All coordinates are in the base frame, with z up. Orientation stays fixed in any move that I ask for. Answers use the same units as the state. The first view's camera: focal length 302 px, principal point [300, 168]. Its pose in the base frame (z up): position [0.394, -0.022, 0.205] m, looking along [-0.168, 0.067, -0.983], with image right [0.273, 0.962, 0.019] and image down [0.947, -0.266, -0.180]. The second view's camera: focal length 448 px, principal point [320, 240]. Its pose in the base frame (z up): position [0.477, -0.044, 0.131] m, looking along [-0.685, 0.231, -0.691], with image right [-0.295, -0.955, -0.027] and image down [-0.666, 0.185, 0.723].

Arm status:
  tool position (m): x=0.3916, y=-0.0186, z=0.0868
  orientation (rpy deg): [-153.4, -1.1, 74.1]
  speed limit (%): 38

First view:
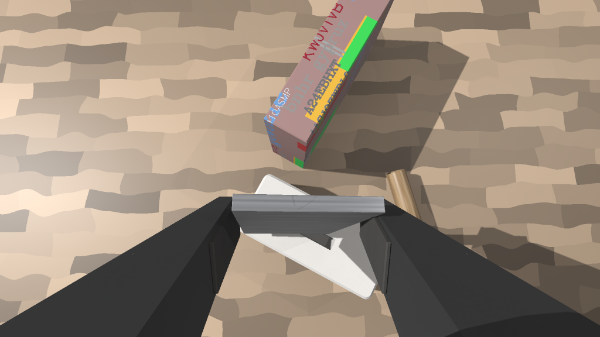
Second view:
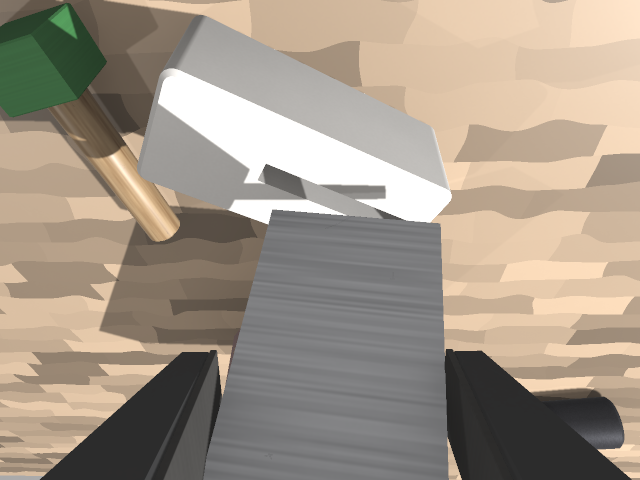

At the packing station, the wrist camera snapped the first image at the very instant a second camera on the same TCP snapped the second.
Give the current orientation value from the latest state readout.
[-153.4, -1.1, 74.1]
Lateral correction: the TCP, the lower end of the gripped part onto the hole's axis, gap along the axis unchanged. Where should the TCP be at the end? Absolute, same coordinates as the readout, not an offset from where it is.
x=0.3911, y=-0.0134, z=0.0868
